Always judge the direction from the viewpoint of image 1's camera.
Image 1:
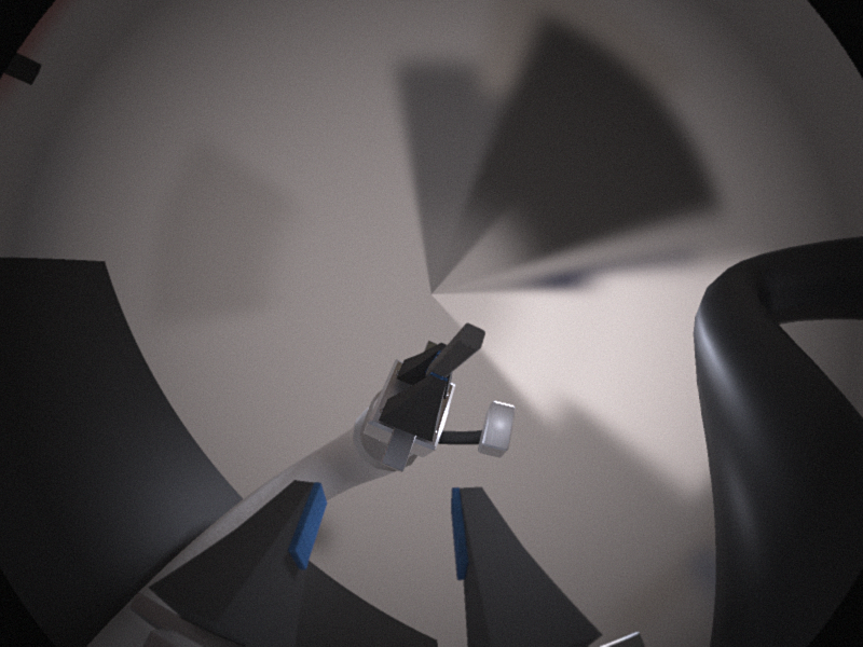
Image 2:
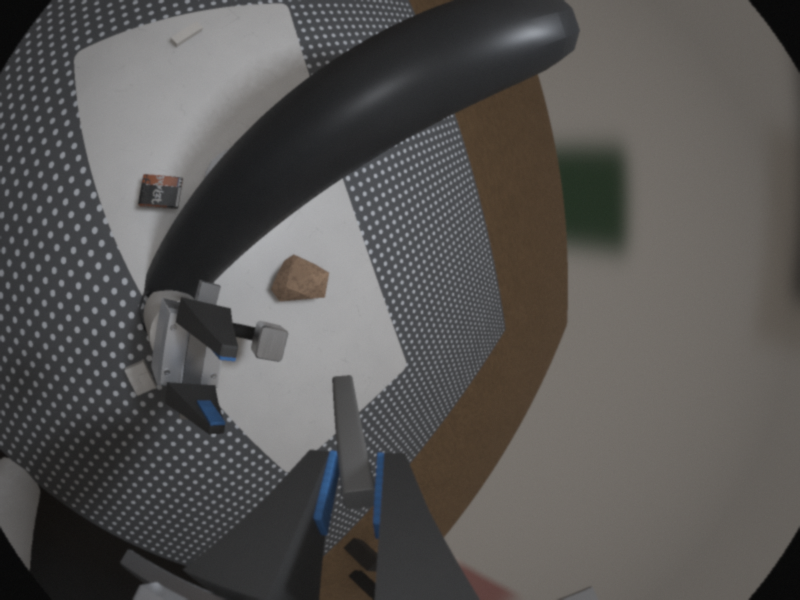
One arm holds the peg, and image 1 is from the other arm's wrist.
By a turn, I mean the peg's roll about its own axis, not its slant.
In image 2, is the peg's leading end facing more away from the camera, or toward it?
Away
